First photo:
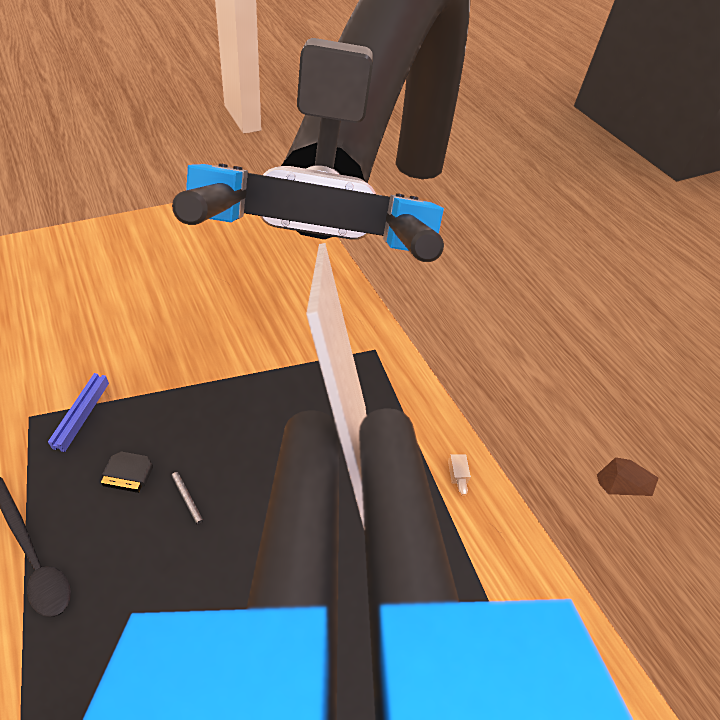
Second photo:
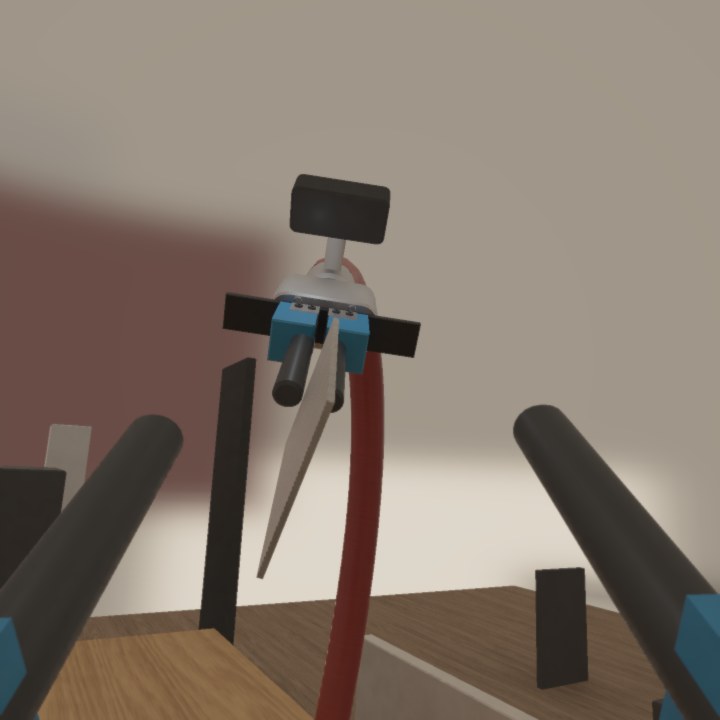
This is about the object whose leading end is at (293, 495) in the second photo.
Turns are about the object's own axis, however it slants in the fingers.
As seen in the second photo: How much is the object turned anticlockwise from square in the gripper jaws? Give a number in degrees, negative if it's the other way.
-12
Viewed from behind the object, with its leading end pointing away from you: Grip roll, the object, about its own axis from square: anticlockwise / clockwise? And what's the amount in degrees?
12° anticlockwise
